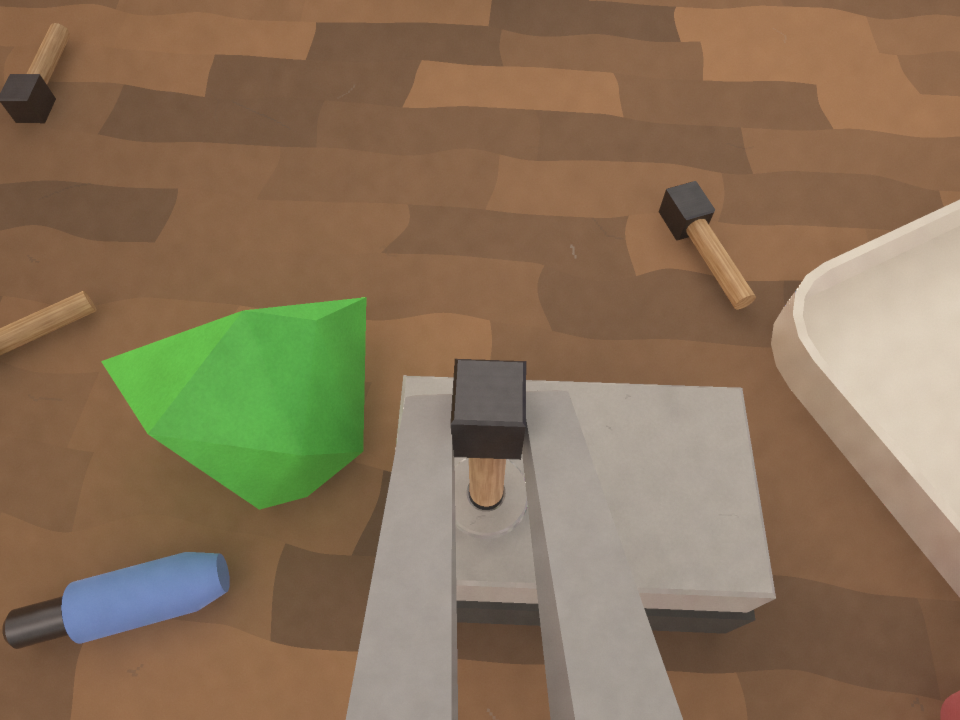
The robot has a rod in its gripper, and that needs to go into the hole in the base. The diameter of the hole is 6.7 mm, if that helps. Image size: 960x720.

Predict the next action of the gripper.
It's lined up and straight, so push it straight in.
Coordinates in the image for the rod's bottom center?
[486, 490]
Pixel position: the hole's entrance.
[486, 492]
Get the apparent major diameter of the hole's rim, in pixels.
35 px
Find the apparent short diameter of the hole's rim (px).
34 px
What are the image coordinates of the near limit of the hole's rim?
[485, 509]
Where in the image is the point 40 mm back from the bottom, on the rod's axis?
[489, 396]
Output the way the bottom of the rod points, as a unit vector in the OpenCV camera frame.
[0.00, 0.48, 0.88]
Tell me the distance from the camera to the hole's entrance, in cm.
13.3 cm
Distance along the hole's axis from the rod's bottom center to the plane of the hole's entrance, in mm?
1 mm
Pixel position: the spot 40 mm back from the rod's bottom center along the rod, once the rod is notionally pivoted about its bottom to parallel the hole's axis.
[489, 396]
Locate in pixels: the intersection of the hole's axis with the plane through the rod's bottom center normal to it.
[486, 490]
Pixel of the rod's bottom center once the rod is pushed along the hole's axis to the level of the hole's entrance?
[486, 492]
